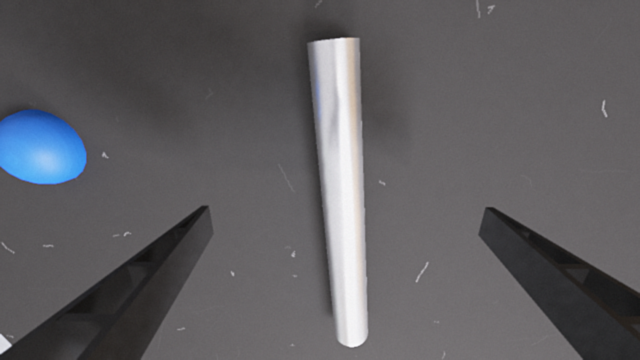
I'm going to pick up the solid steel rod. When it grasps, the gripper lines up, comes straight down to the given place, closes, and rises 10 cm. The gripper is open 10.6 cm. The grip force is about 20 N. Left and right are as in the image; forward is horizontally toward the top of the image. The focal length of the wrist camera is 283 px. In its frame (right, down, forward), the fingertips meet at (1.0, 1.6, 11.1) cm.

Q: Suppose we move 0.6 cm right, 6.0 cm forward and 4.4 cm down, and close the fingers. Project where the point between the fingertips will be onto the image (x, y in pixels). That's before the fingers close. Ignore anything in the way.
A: (355, 53)

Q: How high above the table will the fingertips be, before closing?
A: 1.0 cm

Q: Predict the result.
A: It swings in the fingers, since they grip too far from its center of mass.

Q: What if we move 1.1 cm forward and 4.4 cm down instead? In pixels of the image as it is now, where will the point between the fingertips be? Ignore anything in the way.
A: (340, 156)

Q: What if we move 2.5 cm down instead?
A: (342, 192)

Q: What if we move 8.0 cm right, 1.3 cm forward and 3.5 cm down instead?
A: (506, 158)

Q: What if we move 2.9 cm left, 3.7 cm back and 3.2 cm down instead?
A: (286, 248)

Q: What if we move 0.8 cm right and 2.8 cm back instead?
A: (361, 276)

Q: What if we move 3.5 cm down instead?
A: (340, 183)

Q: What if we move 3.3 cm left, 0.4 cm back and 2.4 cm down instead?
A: (272, 201)
